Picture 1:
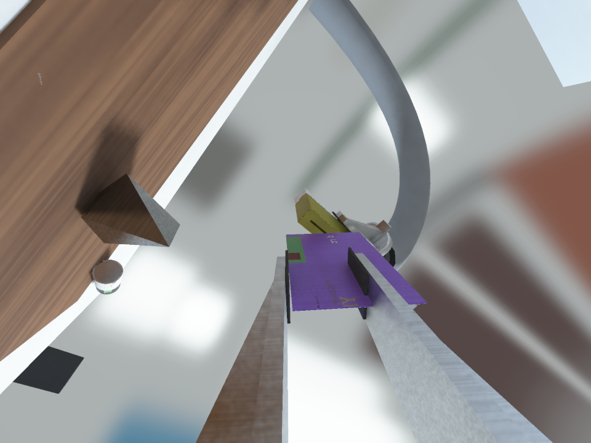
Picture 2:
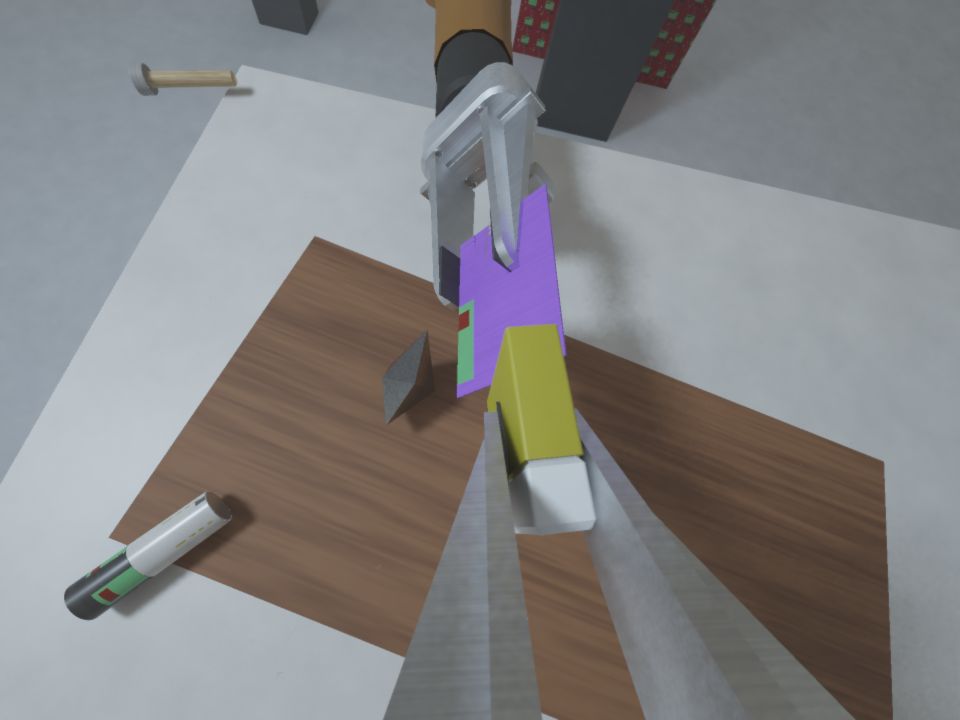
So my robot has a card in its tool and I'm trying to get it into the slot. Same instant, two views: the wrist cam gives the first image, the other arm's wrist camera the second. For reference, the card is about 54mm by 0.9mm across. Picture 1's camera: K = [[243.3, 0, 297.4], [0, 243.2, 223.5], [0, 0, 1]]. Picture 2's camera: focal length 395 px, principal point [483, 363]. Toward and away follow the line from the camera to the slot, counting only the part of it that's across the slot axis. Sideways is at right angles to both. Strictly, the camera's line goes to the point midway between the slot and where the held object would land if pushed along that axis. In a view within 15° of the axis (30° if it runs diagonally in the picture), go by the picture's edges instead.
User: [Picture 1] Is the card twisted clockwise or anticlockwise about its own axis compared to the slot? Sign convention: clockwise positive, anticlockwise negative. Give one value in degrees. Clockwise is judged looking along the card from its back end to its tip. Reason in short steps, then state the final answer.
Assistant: Across its tip, its midline runs from [287, 235] to [357, 232]
Matched to the slot, that would run from [296, 211] to [346, 254]
So it's rolled about 43° anticlockwise
Answer: -43
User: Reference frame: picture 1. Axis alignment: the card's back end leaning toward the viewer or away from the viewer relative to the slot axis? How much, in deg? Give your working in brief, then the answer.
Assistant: If it were straight, the card would be seen about 29° from end-on
It's seen about 22° from end-on
Its back end leans 29 - 22 = 7° toward the viewer, so its tip points away from the viewer
Answer: 7 deg toward
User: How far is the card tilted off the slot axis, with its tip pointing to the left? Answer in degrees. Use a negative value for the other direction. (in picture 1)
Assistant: 4
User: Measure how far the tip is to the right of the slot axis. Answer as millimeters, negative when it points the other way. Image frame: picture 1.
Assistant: -7.0
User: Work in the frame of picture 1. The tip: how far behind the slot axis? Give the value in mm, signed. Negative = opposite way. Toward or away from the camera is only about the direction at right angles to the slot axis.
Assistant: -12.2
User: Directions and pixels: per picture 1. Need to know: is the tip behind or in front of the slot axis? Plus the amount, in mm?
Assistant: 12.2 mm in front
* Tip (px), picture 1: [322, 233]
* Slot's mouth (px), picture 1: [336, 242]
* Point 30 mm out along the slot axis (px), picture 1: [346, 265]
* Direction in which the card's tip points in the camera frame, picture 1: [-0.08, -0.30, 0.95]
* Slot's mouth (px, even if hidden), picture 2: [514, 370]
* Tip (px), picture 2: [505, 379]
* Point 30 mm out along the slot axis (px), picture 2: [503, 296]
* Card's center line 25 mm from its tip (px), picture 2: [503, 324]
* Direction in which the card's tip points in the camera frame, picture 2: [0.01, 0.89, -0.46]
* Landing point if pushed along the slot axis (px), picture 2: [506, 384]
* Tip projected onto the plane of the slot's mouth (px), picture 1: [322, 232]
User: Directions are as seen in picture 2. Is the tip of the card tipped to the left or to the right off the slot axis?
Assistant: Left
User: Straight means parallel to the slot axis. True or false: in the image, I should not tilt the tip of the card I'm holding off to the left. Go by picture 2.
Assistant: True
